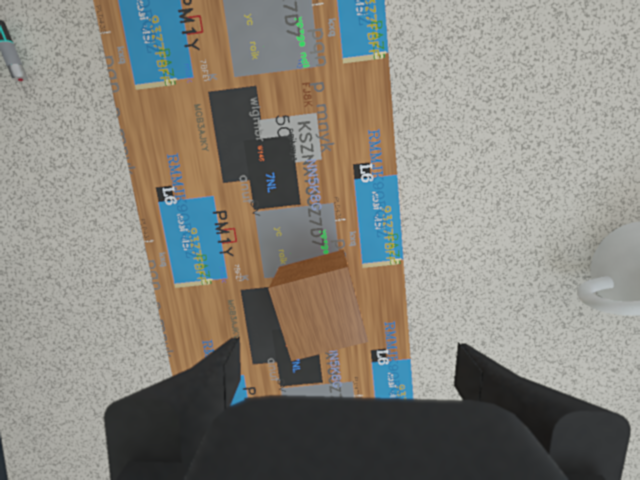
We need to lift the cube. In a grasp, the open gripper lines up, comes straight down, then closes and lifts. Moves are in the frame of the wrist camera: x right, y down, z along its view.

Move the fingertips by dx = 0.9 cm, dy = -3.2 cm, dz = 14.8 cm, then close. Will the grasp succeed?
No

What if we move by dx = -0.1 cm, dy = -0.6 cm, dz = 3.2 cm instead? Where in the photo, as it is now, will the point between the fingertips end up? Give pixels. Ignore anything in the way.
(340, 325)

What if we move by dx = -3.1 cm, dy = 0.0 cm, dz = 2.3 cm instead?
(274, 342)

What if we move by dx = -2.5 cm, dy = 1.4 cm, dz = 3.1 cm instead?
(289, 368)
